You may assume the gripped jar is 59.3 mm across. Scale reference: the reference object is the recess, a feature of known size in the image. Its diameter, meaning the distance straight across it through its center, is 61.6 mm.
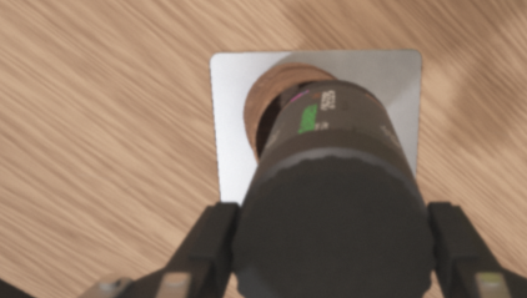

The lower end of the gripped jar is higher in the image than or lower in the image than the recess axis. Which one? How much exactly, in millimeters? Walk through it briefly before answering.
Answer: Leading end at [333, 138], recess at [316, 141]
Gap along the axis ≈ 7.0 mm
Pushed straight in, it lands at [330, 135]
Its miss has a component of 5.7 px up in the image
Scale that way ≈ 1.91 px/mm
Offset = 5.7 / 1.91 = 3.0 mm
Answer: 3.0 mm higher
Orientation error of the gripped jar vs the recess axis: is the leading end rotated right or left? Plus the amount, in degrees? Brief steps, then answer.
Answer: Leading end at [333, 138]
50 mm back along its center line: [333, 173]
If it were straight, that would be at [358, 164]
The difference has a component of 24.2 px left
At about 2.4 px/mm, that's 24.2 / 2.4 = 10.1 mm
Its rear end leans asin(10.1 / 50) = 12° that way, so its leading end points right
Answer: 12° right
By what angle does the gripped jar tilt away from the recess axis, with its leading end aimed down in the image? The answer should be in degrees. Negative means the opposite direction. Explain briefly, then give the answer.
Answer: Leading end at [333, 138]
50 mm back along its center line: [333, 173]
If it were straight, that would be at [358, 164]
The difference has a component of 8.5 px down in the image
At about 2.36 px/mm, that's 8.5 / 2.36 = 3.6 mm
Its rear end leans asin(3.6 / 50) = 4° that way, so its leading end points up in the image
Answer: -4
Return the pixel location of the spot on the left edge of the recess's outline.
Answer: [255, 144]
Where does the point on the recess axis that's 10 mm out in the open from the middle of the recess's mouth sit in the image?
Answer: [319, 146]
